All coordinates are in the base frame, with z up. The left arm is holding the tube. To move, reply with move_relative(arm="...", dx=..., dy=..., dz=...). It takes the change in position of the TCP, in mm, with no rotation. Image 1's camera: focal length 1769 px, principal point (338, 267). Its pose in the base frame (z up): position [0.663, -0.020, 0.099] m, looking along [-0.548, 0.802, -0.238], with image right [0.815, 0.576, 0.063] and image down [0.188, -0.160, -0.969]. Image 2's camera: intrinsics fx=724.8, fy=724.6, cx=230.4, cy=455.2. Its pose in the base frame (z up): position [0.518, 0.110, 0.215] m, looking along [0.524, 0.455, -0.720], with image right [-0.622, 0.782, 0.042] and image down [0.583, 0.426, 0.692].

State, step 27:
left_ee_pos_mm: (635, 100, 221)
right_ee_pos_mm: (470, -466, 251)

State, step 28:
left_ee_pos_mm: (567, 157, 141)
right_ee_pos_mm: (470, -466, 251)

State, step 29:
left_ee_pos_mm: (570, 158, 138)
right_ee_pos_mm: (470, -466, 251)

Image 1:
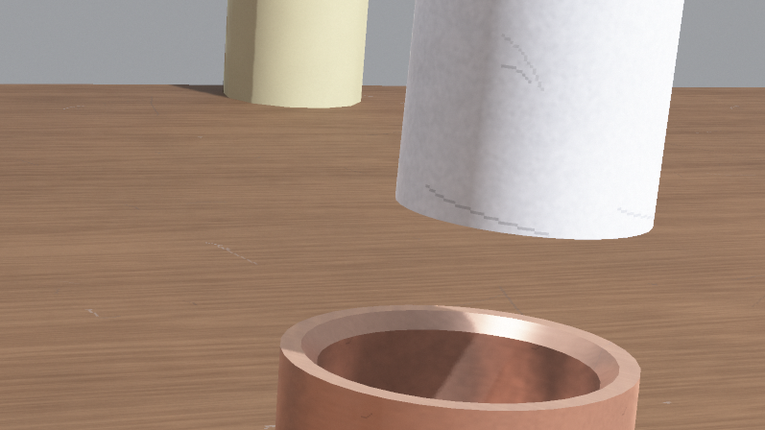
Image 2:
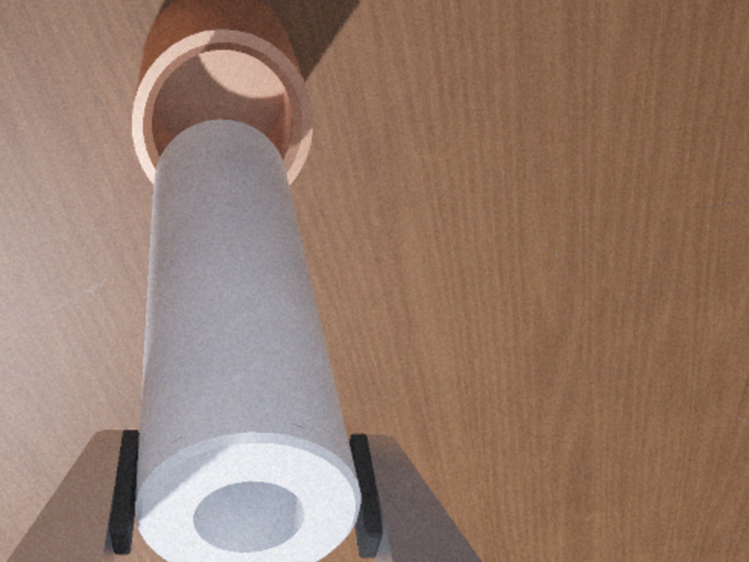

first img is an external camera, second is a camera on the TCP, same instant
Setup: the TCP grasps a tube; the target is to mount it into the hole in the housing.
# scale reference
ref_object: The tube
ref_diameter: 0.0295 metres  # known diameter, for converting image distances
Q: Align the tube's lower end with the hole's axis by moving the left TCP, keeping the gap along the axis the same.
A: move_relative(arm="left", dx=-5, dy=-3, dz=0)
